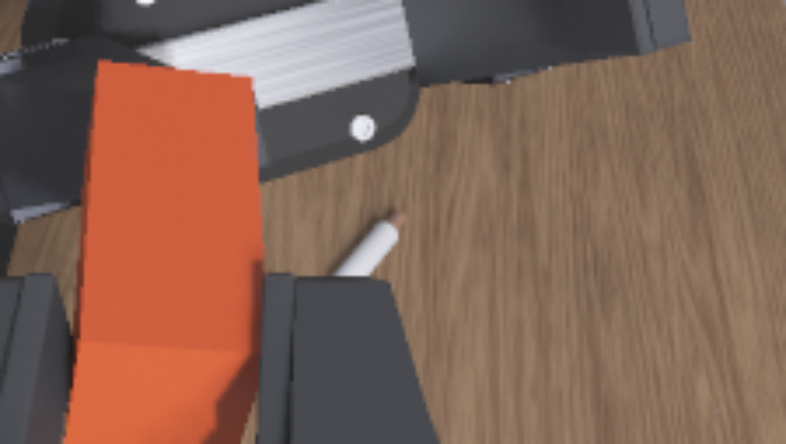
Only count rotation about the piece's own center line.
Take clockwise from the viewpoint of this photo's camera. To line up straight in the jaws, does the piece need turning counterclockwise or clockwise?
counterclockwise
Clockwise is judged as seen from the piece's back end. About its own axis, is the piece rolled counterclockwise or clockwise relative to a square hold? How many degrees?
clockwise, 13°
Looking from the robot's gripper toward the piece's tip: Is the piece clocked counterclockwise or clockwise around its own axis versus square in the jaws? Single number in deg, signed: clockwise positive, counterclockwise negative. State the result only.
13
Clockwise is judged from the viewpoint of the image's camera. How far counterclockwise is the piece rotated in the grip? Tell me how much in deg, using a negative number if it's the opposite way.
-13
